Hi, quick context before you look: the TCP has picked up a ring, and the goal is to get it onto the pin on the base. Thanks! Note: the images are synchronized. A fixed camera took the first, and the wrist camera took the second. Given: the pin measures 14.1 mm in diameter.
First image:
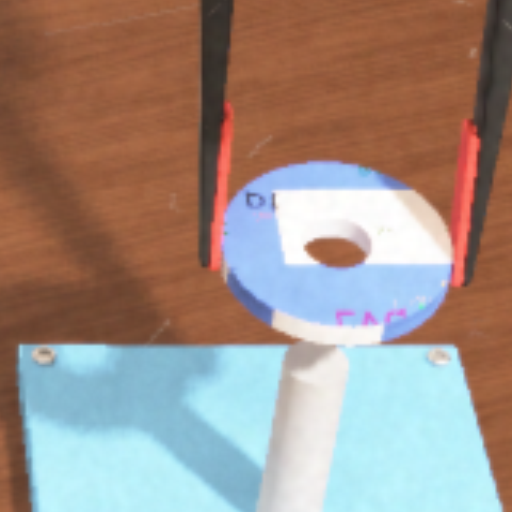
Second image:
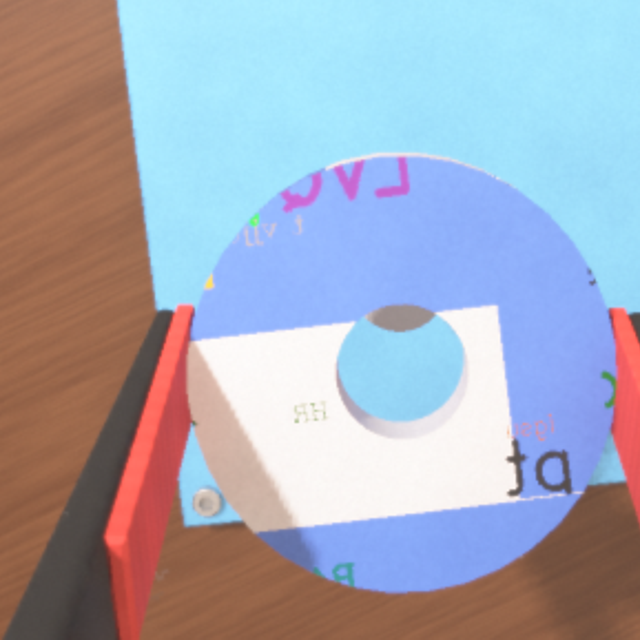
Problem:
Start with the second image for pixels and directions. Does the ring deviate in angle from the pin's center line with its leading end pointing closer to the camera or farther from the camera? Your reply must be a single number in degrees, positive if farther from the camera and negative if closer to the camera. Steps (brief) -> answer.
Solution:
Leading end at (400, 357)
10 mm back along its center line: (403, 384)
If it were straight, that would be at (401, 393)
The difference has a component of 8.6 px closer to the camera
At about 9.23 px/mm, that's 8.6 / 9.23 = 0.9 mm
Its tail end leans asin(0.9 / 10) = 5° that way, so its leading end points farther from the camera
=> 5

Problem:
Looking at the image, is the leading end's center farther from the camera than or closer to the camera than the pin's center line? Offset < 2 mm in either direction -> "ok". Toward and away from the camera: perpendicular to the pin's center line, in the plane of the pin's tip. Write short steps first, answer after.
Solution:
The second image: leading end at (400, 357), pin at (399, 284)
The first image: leading end at (333, 261), pin at (316, 362)
Let g be the gap along the axis, d the offset away from the second image's camera, and s the offset to the right in the second image
s ≈ 0.0 mm
In the second image it looks 8.3 mm out along the axis: 0.3 g + 0.95 d = 8.3
In the first image it looks 20.9 mm out along the axis: 0.76 g + 0.64 d - 0.11 s = 20.9
Solving: g = 27.4 mm, d = 0.1 mm
=> ok
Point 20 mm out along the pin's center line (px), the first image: (329, 289)
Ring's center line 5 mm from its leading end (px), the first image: (336, 244)
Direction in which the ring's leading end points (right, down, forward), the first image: [-0.09, 0.71, 0.70]
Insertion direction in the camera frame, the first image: [-0.11, 0.77, 0.63]
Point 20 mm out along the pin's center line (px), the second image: (399, 333)
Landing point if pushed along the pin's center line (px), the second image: (399, 285)
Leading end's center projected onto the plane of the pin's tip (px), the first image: (315, 361)

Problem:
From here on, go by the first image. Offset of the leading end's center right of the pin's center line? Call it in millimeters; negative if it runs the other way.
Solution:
-0.1

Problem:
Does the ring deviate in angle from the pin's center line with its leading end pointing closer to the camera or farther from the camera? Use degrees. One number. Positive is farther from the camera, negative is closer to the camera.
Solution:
6

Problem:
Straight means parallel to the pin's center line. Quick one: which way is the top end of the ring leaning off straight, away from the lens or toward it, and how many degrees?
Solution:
Toward the lens, 6°
